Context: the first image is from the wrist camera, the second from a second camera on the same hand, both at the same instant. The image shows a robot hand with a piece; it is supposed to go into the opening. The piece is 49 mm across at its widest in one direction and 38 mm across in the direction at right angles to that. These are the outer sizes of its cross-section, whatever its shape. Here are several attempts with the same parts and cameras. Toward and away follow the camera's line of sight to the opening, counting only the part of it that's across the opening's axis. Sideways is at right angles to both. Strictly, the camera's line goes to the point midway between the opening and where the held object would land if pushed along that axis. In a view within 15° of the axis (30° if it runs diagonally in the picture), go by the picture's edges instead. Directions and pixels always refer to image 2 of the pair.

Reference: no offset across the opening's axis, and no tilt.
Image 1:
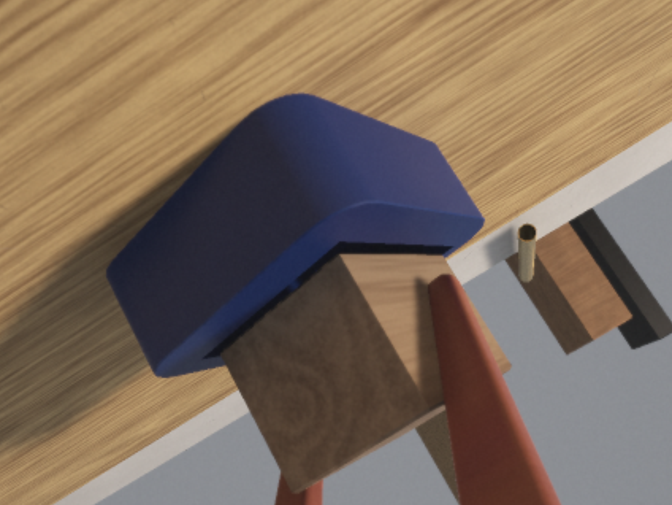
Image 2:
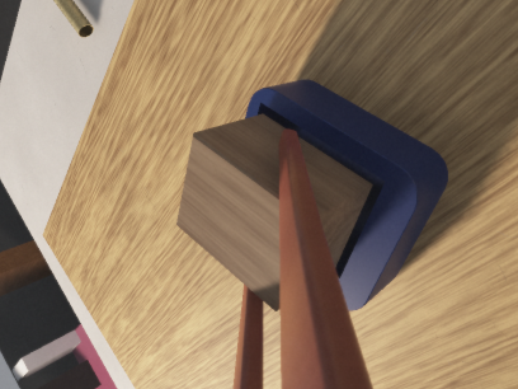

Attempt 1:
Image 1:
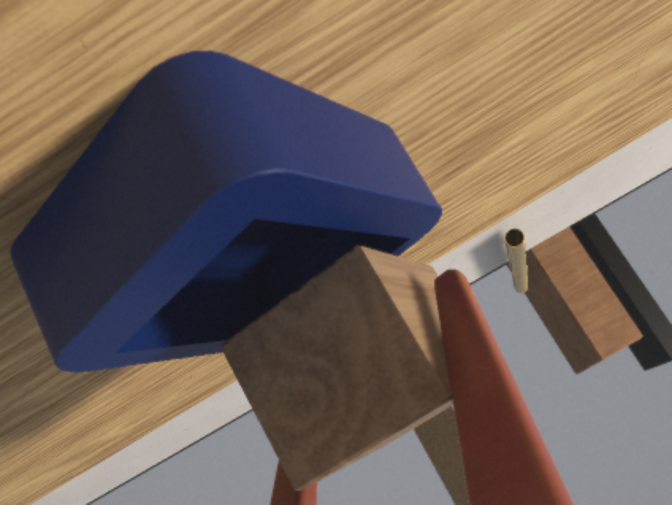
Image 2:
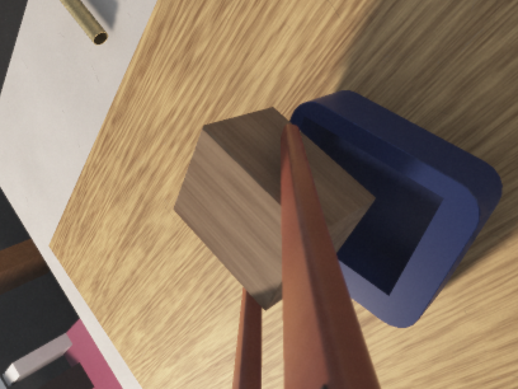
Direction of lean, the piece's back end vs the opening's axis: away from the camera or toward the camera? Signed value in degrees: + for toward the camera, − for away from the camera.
-1.1

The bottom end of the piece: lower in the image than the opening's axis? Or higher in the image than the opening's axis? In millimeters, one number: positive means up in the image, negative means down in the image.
+13.8

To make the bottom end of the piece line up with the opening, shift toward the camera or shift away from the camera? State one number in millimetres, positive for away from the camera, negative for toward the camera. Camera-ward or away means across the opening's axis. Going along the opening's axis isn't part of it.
-10.5

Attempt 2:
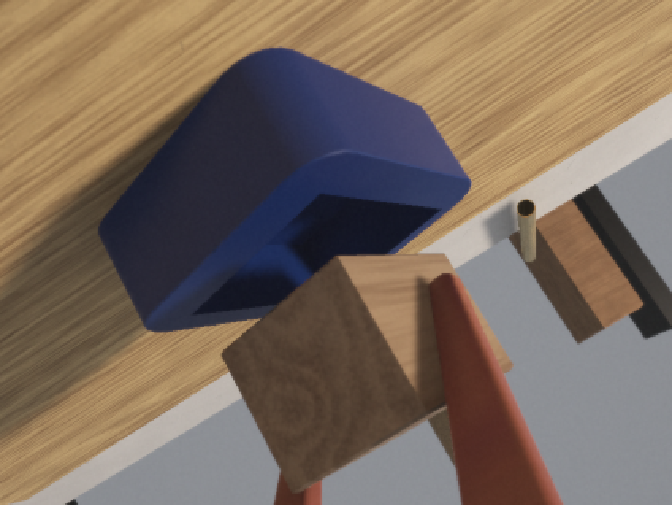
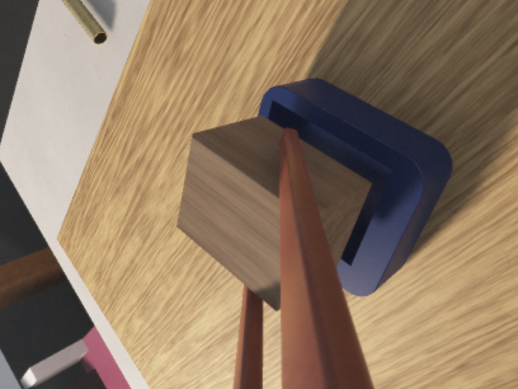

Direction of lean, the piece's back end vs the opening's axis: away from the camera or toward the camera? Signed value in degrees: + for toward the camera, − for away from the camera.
+0.3

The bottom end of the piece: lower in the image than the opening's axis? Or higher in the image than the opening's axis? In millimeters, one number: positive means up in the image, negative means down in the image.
-1.0

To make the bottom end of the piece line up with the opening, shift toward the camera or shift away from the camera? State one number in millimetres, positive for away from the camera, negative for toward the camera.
+2.2

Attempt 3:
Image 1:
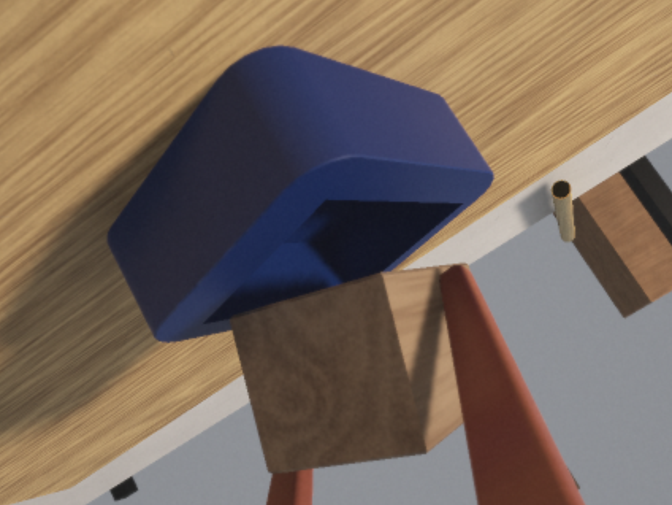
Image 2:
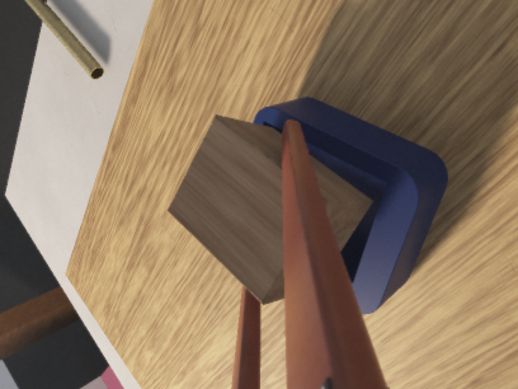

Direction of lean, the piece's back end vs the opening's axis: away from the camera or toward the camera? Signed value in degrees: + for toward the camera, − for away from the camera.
+15.2

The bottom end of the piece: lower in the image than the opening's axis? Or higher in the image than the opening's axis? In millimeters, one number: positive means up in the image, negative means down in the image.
+0.7

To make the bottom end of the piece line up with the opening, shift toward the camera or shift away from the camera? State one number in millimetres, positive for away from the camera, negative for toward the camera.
-0.1

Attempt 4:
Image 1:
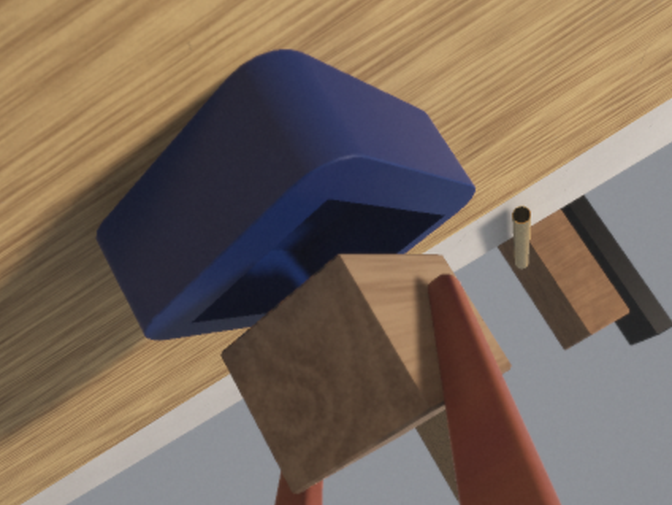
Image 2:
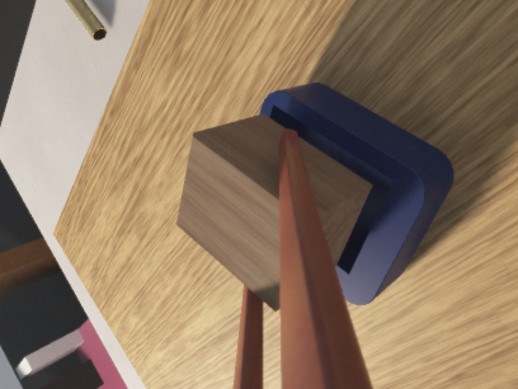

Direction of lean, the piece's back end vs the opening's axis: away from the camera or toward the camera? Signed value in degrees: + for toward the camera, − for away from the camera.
0.0

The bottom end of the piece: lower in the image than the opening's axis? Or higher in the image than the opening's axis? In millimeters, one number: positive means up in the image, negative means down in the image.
+1.4

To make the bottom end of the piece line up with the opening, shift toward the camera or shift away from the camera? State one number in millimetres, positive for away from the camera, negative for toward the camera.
+2.0
